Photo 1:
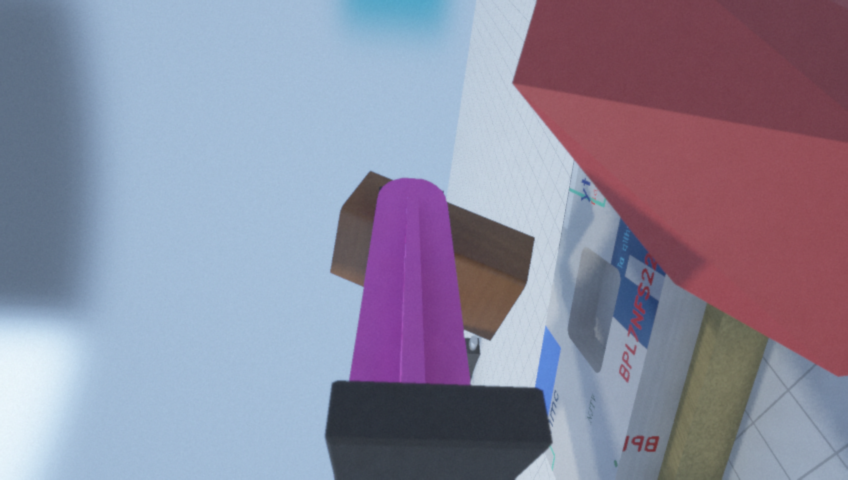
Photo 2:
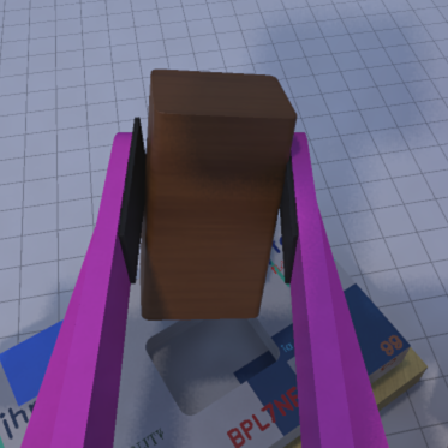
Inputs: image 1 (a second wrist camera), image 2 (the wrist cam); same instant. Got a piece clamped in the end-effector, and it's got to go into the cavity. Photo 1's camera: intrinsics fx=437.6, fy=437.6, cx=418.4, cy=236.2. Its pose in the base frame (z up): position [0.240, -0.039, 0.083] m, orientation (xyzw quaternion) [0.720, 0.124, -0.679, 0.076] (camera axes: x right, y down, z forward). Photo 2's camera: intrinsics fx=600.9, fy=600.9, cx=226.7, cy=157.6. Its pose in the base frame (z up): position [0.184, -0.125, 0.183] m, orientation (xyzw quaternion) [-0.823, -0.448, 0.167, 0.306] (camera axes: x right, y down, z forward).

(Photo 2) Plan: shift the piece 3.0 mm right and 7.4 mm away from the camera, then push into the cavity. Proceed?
No. That move goes the wrong way. Swing the piece's rear end 8° left and 19° toward the camera, pivoting on its tip. Twist it 26° counterclockwise, as seen from its rear end. Shift the piece 3.0 mm right and 7.4 mm toward the camera. Then guide it straight in.

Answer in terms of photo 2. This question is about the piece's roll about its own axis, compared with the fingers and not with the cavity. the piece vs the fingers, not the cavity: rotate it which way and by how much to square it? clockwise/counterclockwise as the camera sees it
clockwise, 8°

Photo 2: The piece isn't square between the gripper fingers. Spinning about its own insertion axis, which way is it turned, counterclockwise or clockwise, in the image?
counterclockwise

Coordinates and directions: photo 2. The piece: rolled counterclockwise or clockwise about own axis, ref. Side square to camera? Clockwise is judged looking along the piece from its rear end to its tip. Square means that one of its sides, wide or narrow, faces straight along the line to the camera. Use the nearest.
Counterclockwise

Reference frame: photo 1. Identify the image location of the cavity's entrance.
(590, 306)

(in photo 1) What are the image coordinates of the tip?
(512, 289)

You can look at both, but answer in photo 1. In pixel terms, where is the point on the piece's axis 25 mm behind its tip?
(437, 258)

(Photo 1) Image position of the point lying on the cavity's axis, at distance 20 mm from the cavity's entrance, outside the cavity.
(524, 303)

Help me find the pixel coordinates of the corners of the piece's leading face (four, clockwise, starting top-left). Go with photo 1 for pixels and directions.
(535, 234), (527, 284), (489, 343), (500, 293)

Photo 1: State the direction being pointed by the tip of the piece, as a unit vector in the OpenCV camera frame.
[0.92, 0.38, -0.07]

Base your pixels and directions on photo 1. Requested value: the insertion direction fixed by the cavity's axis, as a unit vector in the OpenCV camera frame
[1.00, 0.06, 0.07]

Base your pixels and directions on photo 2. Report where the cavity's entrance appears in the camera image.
(212, 349)

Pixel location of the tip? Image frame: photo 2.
(197, 287)

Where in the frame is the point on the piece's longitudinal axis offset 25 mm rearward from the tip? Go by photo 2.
(206, 207)

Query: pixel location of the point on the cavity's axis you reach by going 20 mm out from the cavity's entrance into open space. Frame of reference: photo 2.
(210, 316)

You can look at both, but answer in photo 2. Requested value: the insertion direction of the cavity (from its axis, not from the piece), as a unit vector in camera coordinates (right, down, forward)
[0.00, 0.65, 0.76]

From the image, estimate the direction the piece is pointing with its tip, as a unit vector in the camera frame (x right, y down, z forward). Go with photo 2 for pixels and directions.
[-0.12, 0.86, 0.49]

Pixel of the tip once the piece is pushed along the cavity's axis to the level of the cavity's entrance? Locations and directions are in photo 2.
(200, 325)

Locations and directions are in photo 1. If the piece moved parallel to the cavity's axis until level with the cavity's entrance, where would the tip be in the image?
(580, 293)
